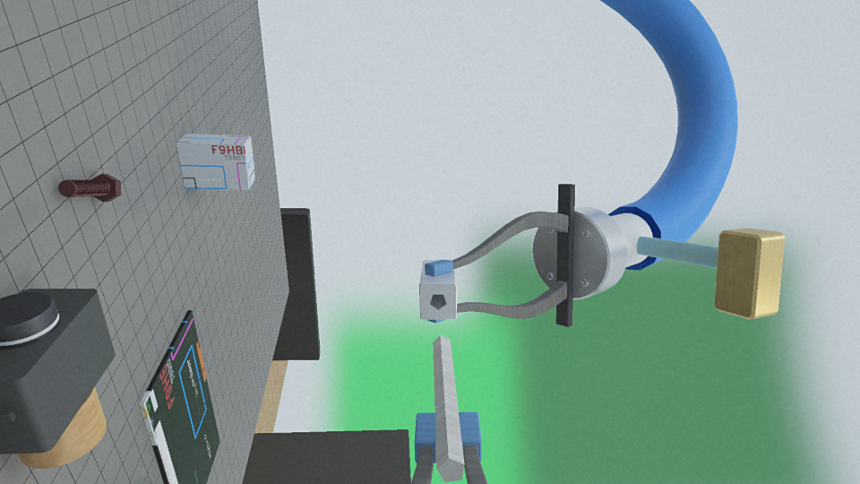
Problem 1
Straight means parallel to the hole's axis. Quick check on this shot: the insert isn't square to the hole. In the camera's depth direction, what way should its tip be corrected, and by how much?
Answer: Away from the camera, 2°
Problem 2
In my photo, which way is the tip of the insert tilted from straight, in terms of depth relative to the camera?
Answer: Toward the camera
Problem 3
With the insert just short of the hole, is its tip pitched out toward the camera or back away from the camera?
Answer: Out toward the camera
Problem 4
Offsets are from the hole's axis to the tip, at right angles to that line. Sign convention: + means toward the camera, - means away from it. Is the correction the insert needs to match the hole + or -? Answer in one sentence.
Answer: The correction is +.
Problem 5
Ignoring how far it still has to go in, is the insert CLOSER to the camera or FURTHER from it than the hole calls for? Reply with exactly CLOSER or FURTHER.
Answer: FURTHER
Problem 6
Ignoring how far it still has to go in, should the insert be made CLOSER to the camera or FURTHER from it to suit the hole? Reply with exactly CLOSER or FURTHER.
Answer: CLOSER
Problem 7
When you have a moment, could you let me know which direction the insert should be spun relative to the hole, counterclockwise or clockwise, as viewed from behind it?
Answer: Counterclockwise
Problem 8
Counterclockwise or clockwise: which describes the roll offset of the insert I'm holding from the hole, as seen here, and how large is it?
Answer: Clockwise, 27°.
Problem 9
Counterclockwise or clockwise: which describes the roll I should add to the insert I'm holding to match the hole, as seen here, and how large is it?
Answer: Counterclockwise, 27°.
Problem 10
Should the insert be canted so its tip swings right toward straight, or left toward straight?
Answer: Right
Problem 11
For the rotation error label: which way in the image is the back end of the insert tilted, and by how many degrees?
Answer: Right, 2°
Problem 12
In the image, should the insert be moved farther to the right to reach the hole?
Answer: No
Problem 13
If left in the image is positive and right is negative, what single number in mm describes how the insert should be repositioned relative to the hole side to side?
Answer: +1.8 mm
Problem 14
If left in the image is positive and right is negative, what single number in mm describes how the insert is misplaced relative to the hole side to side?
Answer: -1.8 mm
